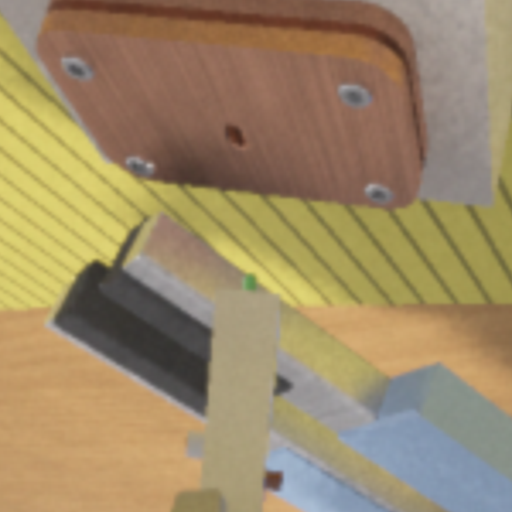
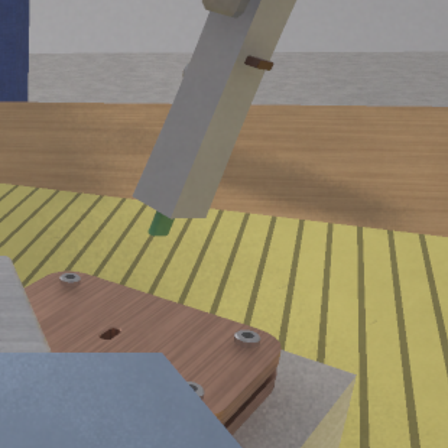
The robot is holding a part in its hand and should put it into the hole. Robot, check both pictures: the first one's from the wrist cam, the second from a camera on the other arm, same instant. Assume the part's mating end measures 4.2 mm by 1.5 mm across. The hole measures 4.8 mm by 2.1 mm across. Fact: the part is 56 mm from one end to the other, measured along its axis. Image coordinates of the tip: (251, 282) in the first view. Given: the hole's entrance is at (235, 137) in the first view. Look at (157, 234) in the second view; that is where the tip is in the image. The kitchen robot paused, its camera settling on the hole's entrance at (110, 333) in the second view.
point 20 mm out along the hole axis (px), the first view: (199, 270)
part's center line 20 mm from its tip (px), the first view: (239, 416)
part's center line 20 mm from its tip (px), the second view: (208, 111)
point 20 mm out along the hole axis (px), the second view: (117, 227)
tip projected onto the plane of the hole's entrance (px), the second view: (146, 347)
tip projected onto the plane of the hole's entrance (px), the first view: (286, 143)

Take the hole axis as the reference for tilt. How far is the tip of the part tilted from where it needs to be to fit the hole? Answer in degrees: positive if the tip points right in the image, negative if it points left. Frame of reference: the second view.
-15.8°

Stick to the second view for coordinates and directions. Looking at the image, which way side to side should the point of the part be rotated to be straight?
Right

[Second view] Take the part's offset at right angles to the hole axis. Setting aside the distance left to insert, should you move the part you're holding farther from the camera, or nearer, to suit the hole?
Farther

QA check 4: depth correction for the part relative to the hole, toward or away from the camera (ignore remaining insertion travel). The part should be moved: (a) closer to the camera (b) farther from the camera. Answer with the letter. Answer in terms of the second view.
b

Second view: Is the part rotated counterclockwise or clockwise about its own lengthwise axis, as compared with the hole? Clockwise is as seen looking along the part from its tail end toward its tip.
clockwise

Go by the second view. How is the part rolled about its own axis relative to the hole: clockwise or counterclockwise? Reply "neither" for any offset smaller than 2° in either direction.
clockwise

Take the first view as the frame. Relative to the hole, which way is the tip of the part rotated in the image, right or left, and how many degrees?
Left, 6.8 degrees
